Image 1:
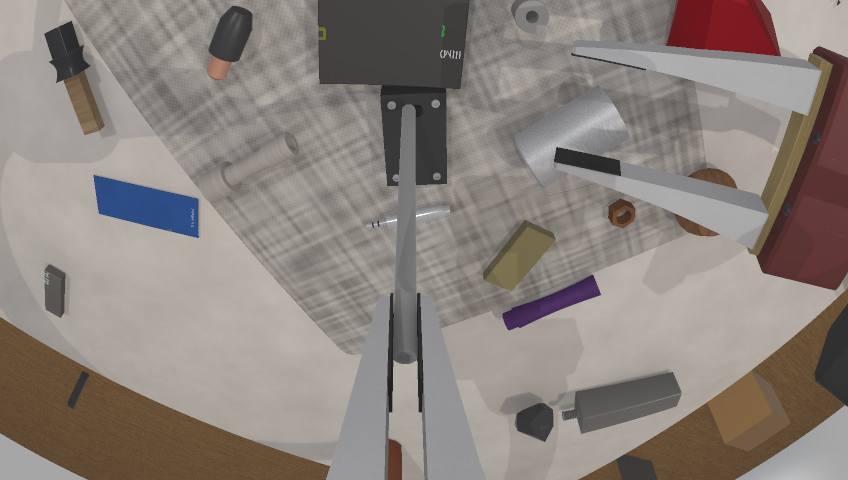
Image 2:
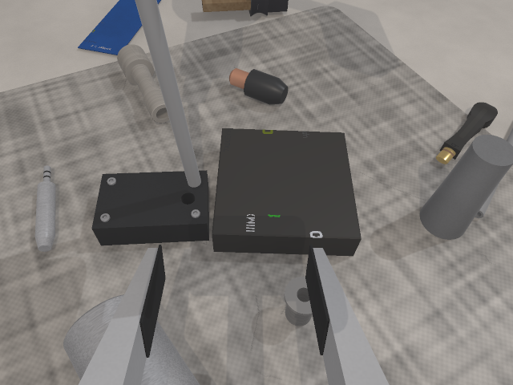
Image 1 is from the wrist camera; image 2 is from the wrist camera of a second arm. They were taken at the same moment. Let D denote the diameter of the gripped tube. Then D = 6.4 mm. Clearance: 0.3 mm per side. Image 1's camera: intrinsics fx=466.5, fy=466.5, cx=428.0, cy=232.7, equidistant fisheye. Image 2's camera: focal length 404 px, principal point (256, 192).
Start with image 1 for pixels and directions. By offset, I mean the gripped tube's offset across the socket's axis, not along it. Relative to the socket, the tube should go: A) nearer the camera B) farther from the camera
B
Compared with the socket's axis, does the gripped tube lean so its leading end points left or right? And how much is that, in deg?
0°
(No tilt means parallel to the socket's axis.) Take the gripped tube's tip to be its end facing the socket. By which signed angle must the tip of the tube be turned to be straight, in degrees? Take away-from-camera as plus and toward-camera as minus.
+4°
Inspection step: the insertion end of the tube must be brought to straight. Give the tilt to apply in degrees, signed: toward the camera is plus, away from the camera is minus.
-4°
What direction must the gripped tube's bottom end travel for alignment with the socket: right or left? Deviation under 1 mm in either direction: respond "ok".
right
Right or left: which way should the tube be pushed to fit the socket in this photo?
It should be pushed to the right.
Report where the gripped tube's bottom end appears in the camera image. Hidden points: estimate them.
(408, 110)
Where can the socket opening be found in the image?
(416, 110)
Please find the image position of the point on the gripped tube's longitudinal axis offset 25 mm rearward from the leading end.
(408, 135)
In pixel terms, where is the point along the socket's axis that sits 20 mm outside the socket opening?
(417, 126)
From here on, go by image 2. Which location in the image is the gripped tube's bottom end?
(194, 182)
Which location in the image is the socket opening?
(188, 198)
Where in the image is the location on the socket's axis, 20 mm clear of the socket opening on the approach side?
(183, 172)
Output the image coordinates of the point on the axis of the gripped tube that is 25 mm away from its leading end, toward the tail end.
(185, 146)
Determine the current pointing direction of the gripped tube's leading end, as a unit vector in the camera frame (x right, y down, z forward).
[0.04, 0.60, 0.80]
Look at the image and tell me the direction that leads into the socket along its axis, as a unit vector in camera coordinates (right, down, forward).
[-0.03, 0.60, 0.80]
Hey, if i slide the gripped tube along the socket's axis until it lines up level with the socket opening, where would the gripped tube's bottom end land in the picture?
(195, 192)
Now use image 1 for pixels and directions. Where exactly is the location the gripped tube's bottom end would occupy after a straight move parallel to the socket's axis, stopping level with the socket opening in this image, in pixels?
(408, 104)
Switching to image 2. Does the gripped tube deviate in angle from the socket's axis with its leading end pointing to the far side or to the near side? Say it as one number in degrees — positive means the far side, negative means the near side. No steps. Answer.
-1
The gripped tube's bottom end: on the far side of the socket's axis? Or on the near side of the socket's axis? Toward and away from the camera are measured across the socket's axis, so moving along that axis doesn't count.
far side
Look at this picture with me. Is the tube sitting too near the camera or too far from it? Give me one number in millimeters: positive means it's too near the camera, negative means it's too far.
-3 mm
